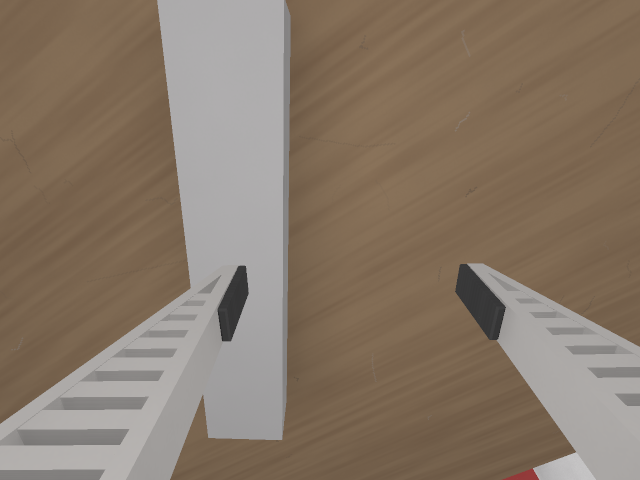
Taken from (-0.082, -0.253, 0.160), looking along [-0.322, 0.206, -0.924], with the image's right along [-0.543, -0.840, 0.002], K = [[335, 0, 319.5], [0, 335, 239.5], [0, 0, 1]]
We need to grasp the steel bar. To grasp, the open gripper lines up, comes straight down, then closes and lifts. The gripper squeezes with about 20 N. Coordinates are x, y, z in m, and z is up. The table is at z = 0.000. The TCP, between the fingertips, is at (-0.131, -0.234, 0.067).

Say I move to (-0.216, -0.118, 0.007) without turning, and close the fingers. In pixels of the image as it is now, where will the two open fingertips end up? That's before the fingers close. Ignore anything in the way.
(204, 418) and (308, 417)

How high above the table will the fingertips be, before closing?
0.007 m

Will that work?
No

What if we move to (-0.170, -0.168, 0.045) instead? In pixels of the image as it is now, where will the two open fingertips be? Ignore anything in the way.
(195, 386) and (340, 385)

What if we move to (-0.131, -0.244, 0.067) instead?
(273, 264) and (487, 262)

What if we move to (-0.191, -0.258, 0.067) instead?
(403, 371) and (587, 370)
